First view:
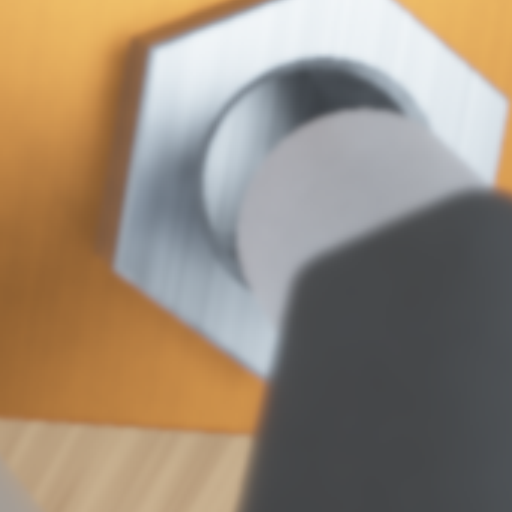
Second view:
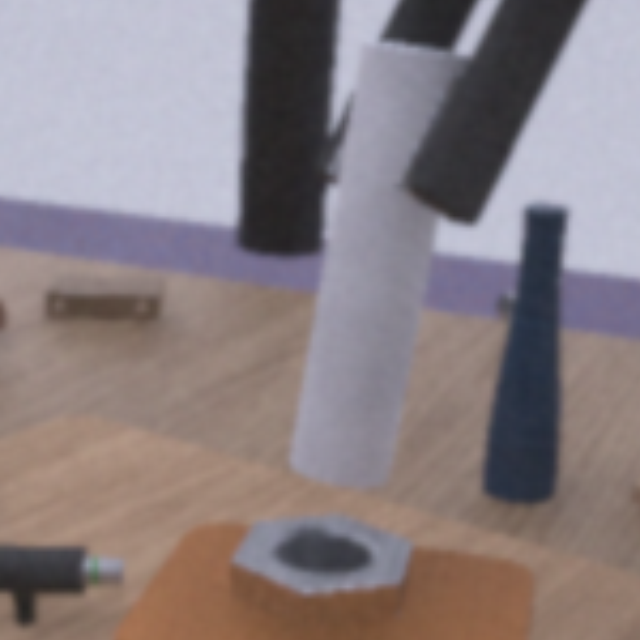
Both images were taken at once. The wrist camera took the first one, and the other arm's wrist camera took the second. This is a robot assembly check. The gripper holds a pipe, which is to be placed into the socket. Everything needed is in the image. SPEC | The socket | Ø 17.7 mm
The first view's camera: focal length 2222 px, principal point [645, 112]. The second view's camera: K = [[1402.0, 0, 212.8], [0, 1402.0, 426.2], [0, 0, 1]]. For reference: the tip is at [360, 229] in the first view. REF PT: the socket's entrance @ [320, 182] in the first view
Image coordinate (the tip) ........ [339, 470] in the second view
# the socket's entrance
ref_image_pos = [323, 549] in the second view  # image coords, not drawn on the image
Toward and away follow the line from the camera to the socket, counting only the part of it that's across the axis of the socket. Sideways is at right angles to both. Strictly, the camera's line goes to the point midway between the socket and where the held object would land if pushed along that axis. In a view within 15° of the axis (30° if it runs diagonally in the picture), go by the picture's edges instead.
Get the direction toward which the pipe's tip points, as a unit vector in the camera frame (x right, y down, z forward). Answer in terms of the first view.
[-0.33, -0.22, 0.92]
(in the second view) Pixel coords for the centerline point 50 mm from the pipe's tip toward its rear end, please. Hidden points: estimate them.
[392, 182]
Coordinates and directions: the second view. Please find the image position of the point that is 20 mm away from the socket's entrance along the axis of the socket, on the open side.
[329, 443]
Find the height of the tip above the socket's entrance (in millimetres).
15 mm
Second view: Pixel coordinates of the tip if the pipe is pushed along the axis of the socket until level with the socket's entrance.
[334, 548]
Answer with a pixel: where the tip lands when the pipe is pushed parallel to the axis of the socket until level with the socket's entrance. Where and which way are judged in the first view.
[296, 193]
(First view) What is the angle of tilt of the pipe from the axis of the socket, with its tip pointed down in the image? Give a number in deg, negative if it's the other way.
-8
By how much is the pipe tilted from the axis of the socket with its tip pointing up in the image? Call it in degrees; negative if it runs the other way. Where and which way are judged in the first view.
+8
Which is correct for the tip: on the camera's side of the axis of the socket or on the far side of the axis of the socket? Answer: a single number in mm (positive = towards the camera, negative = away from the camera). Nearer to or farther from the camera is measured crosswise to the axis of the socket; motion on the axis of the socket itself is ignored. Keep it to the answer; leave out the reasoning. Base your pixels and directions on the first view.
+1
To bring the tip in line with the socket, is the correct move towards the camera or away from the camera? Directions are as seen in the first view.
Away
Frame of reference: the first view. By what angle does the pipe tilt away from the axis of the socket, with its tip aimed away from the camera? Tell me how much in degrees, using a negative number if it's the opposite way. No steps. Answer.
+4
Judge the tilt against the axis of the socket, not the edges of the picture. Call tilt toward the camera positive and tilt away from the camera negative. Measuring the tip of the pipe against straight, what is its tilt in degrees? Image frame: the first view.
-4°
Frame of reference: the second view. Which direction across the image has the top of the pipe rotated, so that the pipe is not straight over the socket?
Right
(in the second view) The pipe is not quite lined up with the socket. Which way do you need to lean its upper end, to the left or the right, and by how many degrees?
To the left, 7°
